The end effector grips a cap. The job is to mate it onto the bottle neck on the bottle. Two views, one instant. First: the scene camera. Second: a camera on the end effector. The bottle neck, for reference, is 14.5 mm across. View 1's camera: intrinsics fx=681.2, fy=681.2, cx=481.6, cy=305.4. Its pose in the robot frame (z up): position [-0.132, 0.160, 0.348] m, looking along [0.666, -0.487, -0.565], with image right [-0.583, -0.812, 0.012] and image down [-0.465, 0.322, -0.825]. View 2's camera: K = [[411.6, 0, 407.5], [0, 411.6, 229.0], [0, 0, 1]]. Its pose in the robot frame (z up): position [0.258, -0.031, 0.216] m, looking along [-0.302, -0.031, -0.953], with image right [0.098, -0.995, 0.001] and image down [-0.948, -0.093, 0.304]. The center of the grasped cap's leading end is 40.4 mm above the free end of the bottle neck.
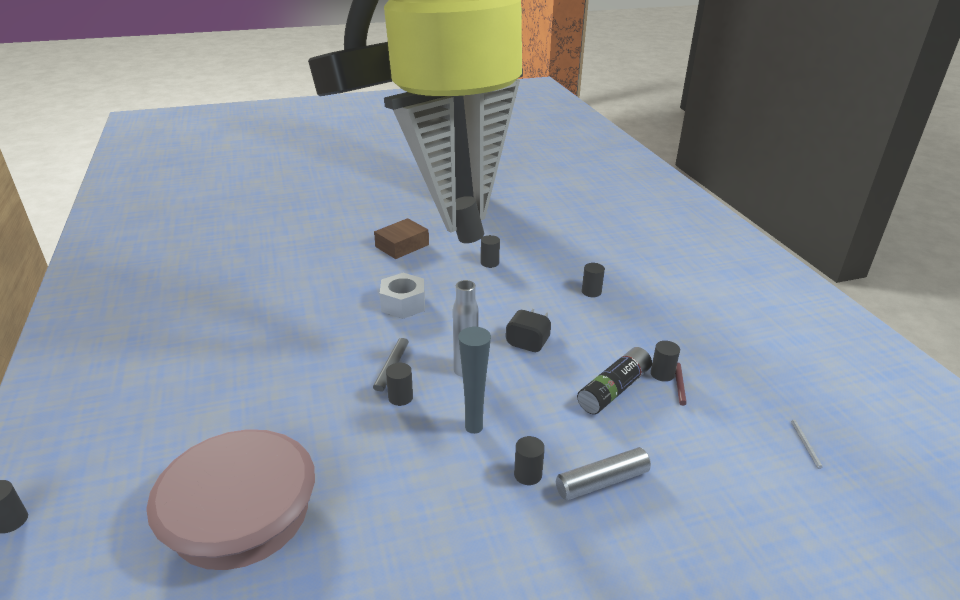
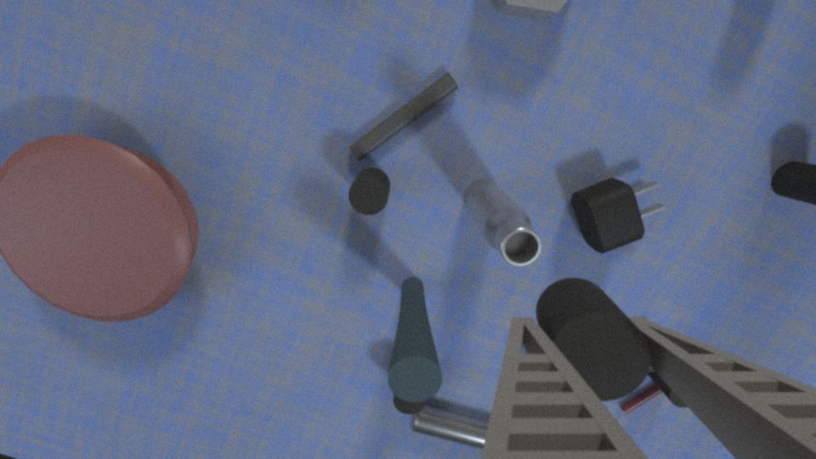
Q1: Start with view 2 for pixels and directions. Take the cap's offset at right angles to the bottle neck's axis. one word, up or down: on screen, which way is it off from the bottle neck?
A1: down

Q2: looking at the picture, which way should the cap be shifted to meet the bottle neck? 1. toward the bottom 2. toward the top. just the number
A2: 2

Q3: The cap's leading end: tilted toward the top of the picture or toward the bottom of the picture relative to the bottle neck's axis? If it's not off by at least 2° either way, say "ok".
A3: down

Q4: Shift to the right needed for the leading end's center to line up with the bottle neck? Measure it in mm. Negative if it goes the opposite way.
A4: -2.9

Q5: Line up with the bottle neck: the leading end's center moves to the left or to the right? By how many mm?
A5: 2.9 mm left
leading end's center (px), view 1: (471, 236)
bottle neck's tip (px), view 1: (465, 285)
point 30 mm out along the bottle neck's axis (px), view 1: (465, 249)
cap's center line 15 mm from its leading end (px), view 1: (466, 217)
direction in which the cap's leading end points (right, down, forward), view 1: [0.23, 0.80, 0.56]
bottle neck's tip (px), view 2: (521, 247)
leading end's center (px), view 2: (572, 312)
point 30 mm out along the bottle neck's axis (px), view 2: (549, 284)
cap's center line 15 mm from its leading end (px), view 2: (586, 334)
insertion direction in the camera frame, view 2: [0.00, -0.30, 0.95]
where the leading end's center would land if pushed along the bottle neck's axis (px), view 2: (529, 255)
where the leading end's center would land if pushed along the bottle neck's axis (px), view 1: (471, 285)
